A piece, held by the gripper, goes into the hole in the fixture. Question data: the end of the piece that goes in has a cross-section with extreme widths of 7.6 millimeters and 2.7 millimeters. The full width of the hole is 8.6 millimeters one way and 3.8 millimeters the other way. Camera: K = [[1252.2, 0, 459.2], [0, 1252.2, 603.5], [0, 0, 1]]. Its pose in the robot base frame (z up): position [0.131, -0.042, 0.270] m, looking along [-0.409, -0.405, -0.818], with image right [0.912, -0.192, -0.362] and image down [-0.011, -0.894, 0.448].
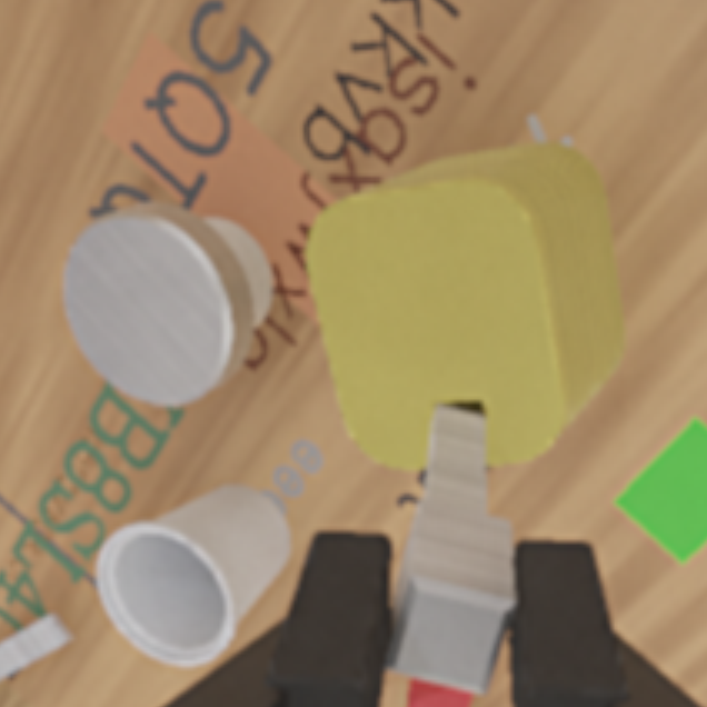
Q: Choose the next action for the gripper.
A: Tilt the piece's tail end 21° left and 5° toward the bottom of the picture, pivoting on its tip. Turn it 26° counterclockwise, as seen from its tail end. Move the piece 3.2 mm left and 2.8 mm toward the bottom of the picture. Then guide it straight in.

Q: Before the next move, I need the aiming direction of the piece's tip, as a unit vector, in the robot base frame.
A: [-0.36, -0.01, -0.93]

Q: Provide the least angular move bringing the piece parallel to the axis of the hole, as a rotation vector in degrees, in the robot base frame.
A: [0, -21, 0]

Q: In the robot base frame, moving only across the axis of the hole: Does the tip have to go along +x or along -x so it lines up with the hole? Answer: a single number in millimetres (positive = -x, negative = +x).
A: 3.7

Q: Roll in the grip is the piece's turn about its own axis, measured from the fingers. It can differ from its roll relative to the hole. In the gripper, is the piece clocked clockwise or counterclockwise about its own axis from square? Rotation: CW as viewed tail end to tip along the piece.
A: Clockwise

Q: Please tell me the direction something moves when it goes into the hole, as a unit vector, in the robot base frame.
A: [0.00, 0.00, -1.00]

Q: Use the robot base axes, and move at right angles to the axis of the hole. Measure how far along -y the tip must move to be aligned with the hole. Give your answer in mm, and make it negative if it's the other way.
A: 2.1
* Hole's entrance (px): [460, 413]
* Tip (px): [458, 418]
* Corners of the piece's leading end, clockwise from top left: [437, 403], [484, 416], [479, 432], [432, 420]
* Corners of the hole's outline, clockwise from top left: [434, 404], [482, 400], [487, 422], [438, 426]
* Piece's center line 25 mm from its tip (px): [456, 468]
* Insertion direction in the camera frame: [0.36, -0.45, 0.82]
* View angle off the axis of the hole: 29°
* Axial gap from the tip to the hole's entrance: 9.3 mm
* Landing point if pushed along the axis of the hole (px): [479, 399]
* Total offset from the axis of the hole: 4.3 mm
